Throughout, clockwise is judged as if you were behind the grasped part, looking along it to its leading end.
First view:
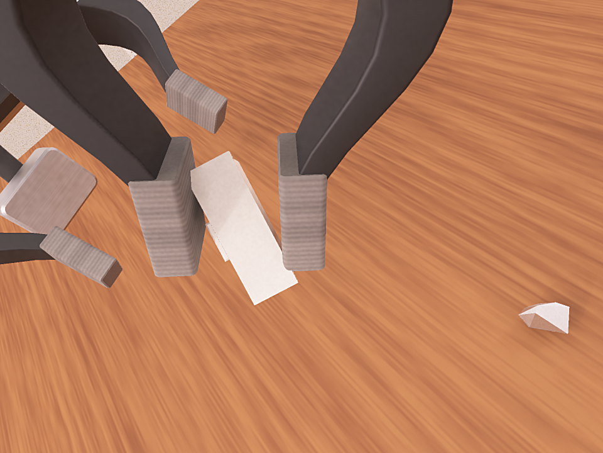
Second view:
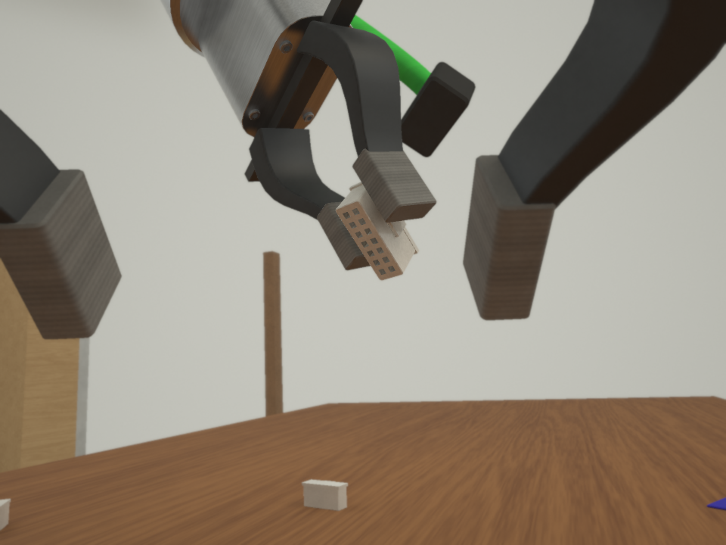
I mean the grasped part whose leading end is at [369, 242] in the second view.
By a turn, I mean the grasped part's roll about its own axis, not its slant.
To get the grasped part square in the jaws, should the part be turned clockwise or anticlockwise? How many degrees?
Clockwise, 25°
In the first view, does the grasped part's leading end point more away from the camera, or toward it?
Away
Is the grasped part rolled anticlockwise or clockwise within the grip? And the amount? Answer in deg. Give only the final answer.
Anticlockwise, 25°
